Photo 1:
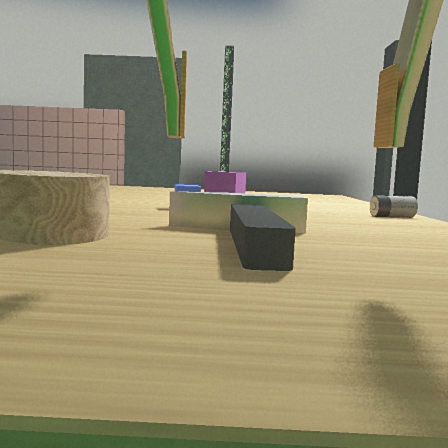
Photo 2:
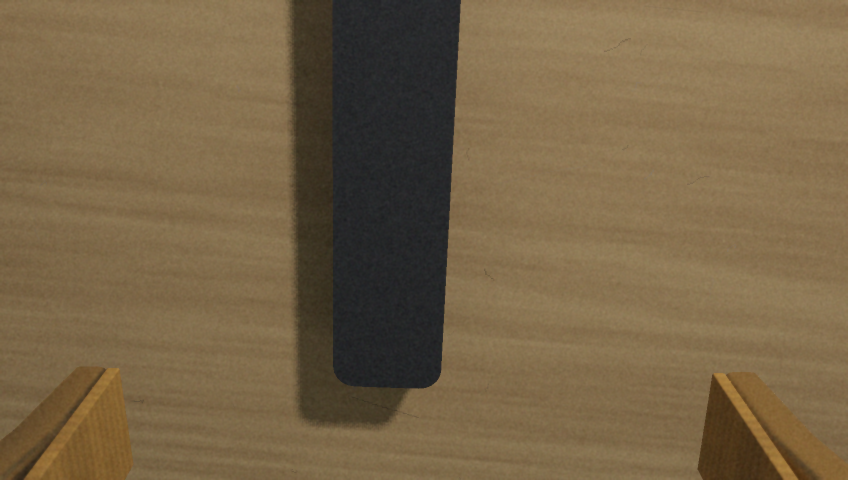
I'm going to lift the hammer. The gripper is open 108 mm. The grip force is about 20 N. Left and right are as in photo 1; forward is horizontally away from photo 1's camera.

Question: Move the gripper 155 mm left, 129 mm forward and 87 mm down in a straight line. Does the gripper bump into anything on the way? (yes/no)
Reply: yes
